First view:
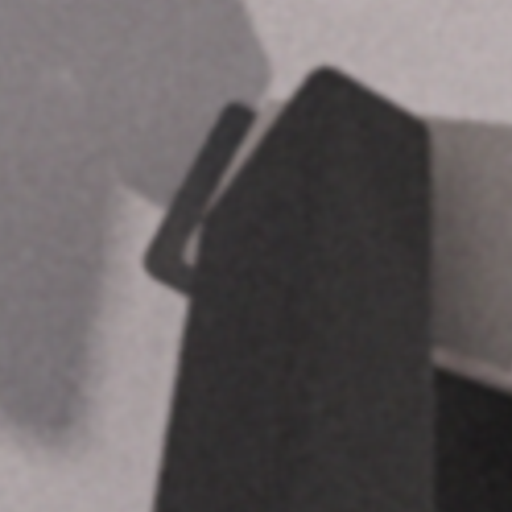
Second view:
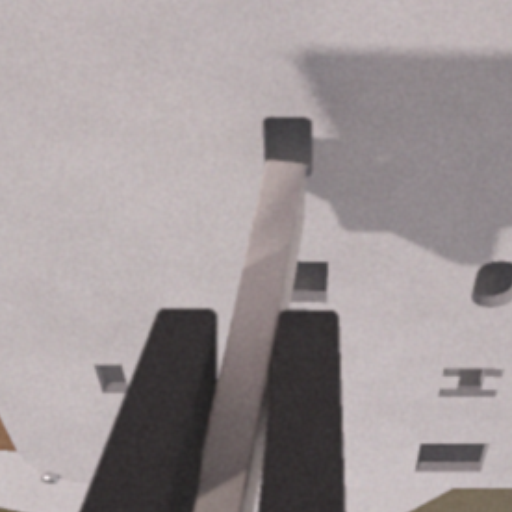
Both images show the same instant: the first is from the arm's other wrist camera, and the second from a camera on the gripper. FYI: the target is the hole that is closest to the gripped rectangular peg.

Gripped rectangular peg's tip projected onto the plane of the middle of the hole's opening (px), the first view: x=234, y=194
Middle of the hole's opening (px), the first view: x=228, y=205

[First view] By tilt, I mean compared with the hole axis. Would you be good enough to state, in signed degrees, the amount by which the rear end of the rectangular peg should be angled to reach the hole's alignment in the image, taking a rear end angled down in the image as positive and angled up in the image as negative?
-4°
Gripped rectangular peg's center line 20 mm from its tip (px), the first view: x=359, y=219
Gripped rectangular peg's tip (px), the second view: x=286, y=187
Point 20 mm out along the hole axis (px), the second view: x=283, y=249

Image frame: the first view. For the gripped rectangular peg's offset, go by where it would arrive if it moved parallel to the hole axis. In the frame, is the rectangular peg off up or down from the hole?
up

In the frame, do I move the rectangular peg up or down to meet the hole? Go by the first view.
down

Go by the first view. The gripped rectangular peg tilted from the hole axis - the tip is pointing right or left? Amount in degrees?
5° left

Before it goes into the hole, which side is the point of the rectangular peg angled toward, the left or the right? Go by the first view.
It's angled toward the left.
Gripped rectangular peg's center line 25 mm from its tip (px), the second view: x=259, y=324
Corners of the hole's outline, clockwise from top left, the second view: x=261, y=116, x=312, y=117, x=312, y=178, x=264, y=177
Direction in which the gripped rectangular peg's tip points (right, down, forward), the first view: [-0.40, -0.04, 0.92]
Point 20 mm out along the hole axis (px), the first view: x=296, y=209
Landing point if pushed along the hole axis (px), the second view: x=288, y=151
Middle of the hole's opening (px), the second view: x=287, y=148
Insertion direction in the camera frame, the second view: [0.00, -0.72, 0.70]
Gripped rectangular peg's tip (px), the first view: x=258, y=195
